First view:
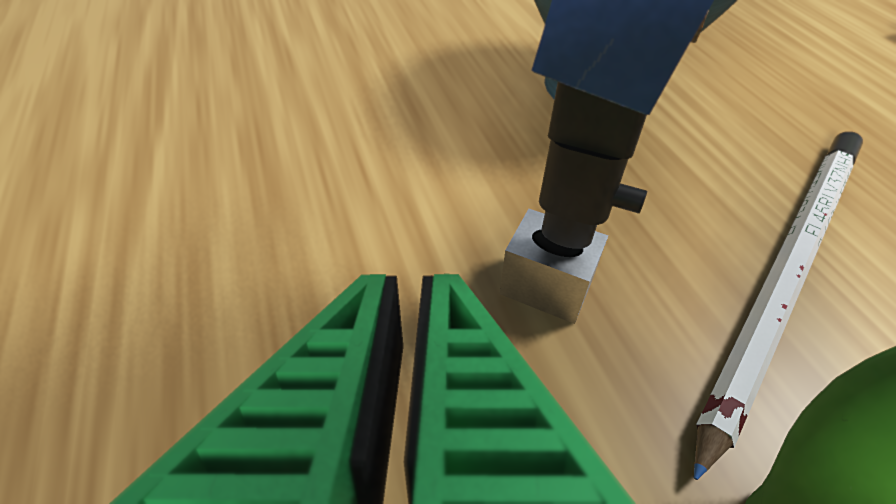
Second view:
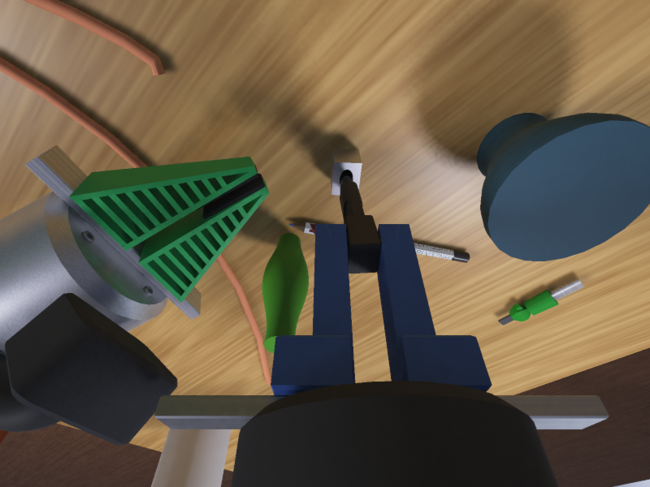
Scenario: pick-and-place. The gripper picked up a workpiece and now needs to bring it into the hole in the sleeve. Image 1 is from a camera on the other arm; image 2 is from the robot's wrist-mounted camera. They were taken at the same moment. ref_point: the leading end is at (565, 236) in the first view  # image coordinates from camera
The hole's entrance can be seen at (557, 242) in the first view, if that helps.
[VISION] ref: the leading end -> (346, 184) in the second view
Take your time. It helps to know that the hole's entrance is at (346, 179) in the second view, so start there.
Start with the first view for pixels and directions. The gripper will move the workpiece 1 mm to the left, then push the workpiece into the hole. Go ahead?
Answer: Not yet. Swing the workpiece's tail end 3° nearer to the camera, pivoting on its leading end. Twist it 3° clockwise, as seen from its tail end. Then make that move, and push it straight in.

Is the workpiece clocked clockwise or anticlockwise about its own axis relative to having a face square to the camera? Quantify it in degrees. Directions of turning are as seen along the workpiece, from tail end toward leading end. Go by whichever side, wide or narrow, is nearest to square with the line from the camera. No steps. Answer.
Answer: clockwise, 5°
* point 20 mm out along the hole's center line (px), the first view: (573, 177)
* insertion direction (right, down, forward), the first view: [0.00, 0.64, 0.77]
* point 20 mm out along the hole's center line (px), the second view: (349, 199)
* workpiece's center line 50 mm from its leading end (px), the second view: (360, 242)
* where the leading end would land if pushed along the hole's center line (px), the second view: (345, 182)
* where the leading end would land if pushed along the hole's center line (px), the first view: (563, 245)

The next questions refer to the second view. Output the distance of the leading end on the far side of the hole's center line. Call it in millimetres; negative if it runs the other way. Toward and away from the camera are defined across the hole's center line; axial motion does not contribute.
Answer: 1

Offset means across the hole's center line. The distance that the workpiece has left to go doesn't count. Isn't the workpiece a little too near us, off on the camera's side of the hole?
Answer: No
